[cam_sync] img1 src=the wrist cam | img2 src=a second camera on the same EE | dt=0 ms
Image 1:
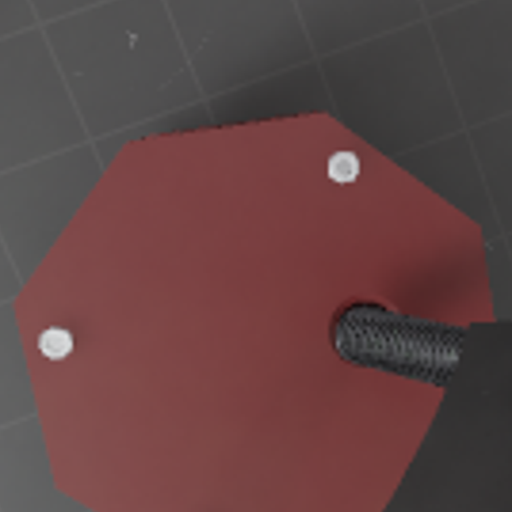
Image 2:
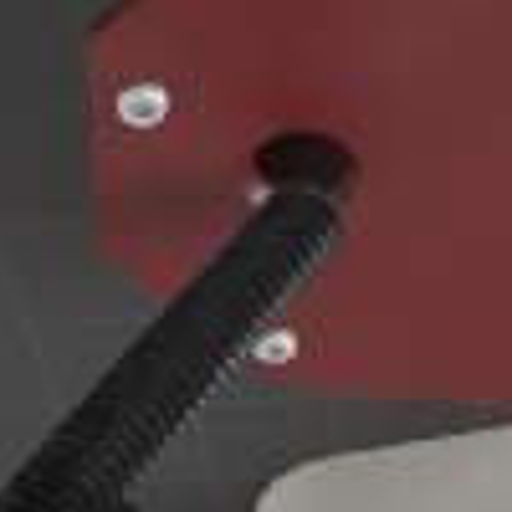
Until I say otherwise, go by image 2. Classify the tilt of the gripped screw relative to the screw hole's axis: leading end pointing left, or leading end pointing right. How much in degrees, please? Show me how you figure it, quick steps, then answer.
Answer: Leading end at (309, 215)
30 mm back along its center line: (148, 397)
If it were straight, that would be at (284, 441)
The difference has a component of 139.9 px left
At about 10.28 px/mm, that's 139.9 / 10.28 = 13.6 mm
Its tail end leans asin(13.6 / 30) = 27° that way, so its leading end points right
So: Right, 27°
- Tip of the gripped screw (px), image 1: (359, 334)
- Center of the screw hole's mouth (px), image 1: (366, 330)
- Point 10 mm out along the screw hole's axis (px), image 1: (371, 342)
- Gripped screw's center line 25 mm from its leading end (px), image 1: (444, 355)
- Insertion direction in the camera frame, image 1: [-0.15, -0.20, 0.97]
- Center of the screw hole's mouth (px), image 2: (298, 175)
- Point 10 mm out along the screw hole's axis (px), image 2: (290, 243)
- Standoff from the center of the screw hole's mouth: 5.2 mm
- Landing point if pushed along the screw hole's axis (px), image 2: (313, 180)
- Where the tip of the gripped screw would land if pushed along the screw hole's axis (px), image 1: (357, 328)
